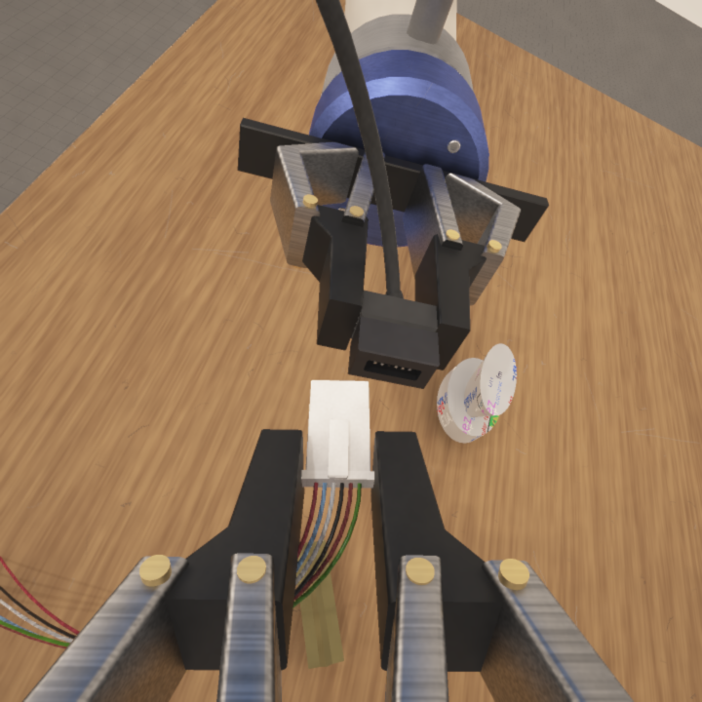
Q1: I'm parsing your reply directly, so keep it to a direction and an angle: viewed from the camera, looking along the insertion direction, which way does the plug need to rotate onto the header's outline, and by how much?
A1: clockwise 12°
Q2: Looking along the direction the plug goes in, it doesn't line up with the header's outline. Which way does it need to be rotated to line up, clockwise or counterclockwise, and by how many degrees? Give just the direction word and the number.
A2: clockwise 12
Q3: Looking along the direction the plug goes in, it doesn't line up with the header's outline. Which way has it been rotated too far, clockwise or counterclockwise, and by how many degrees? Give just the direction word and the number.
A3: counterclockwise 12
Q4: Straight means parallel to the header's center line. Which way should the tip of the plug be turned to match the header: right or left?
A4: Right
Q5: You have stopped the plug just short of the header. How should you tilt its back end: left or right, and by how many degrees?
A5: Left, 4°
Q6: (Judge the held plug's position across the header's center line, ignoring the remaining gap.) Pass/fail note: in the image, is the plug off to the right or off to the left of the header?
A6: Off to the left
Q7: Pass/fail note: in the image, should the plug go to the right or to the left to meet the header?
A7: To the right
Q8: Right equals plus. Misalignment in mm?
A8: -14 mm
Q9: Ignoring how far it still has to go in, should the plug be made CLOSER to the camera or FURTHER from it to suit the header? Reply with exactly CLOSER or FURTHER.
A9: FURTHER
